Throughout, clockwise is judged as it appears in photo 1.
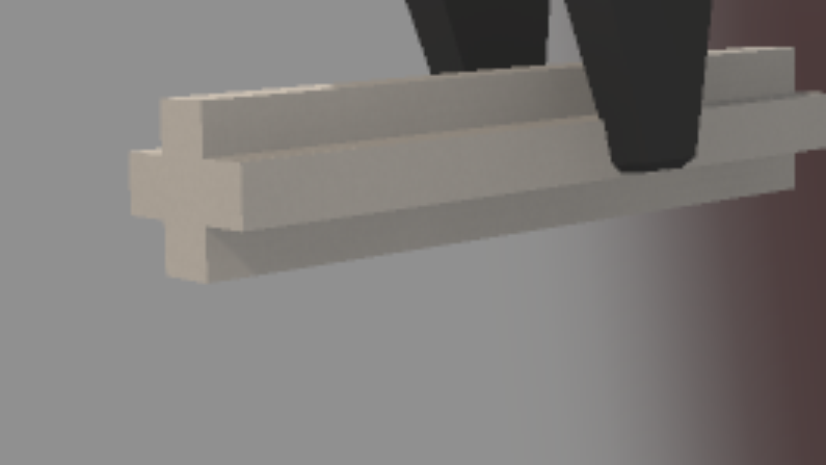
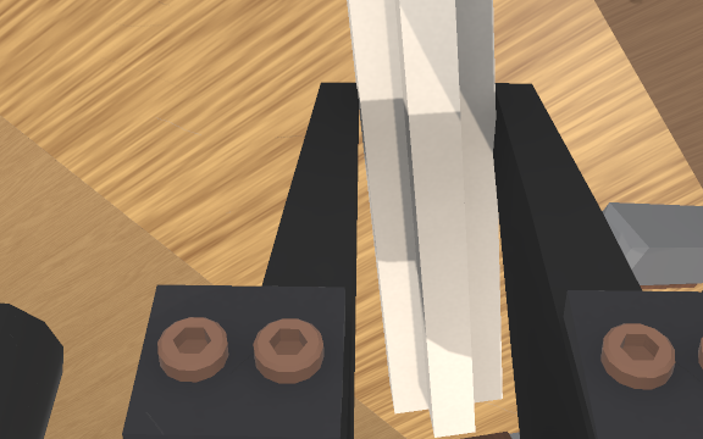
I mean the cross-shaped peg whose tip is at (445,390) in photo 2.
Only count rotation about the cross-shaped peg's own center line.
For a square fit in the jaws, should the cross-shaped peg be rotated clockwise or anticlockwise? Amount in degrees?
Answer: 7° anticlockwise

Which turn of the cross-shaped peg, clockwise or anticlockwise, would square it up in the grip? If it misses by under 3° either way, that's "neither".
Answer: anticlockwise

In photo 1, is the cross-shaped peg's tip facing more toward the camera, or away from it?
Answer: toward
